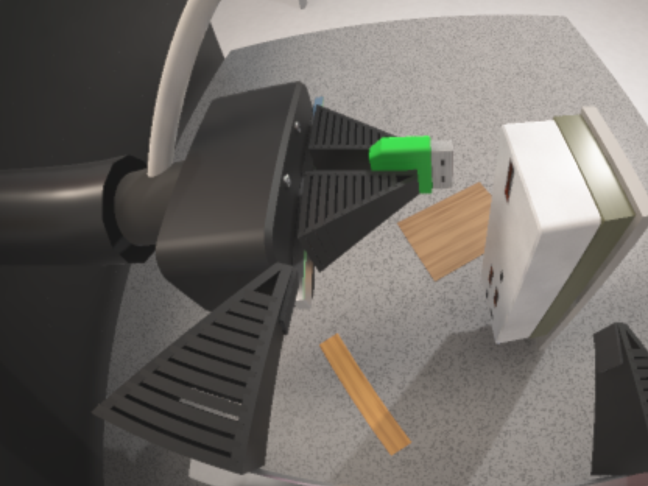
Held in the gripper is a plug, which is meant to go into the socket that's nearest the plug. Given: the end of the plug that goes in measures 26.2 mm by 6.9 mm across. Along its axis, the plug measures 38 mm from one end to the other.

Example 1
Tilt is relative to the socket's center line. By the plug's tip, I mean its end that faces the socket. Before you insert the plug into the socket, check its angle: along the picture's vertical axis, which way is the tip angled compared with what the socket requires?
Down
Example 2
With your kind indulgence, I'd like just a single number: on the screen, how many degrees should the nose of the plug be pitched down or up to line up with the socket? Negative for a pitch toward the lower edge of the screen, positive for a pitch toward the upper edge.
+5°
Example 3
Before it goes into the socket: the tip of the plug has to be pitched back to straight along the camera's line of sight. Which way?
Away from the lens
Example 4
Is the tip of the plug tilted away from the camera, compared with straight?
No
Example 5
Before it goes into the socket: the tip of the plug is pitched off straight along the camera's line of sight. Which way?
Toward the lens
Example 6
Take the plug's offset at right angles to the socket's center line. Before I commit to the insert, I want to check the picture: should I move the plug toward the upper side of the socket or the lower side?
Move it toward the lower side in the picture.
